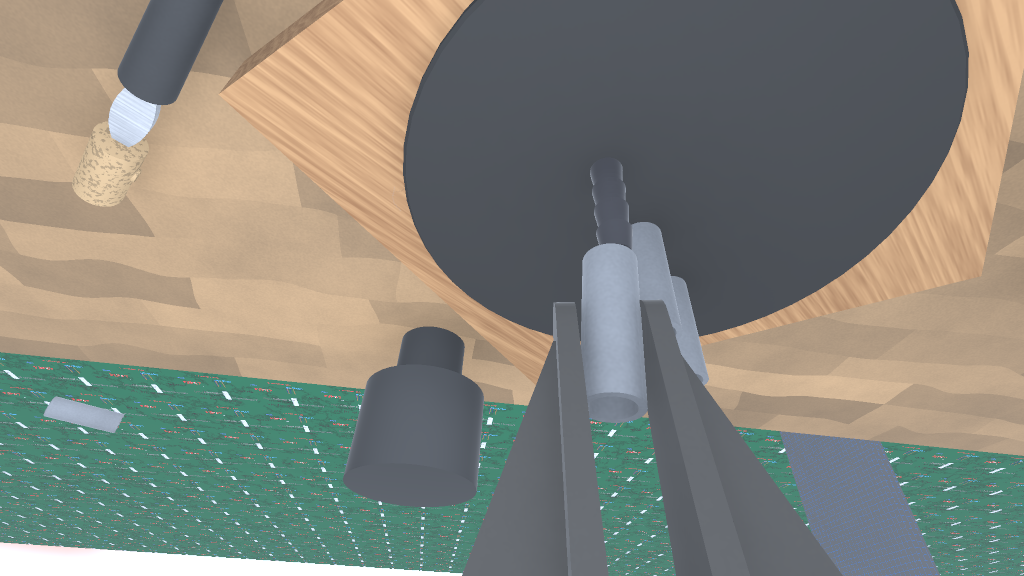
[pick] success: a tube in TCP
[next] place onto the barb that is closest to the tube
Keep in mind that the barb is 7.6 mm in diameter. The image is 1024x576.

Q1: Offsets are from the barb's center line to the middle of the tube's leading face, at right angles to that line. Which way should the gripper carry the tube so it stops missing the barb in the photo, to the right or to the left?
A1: It should carry it to the right.
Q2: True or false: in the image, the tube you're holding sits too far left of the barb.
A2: True
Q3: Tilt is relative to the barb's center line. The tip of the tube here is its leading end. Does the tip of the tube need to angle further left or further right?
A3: Further left
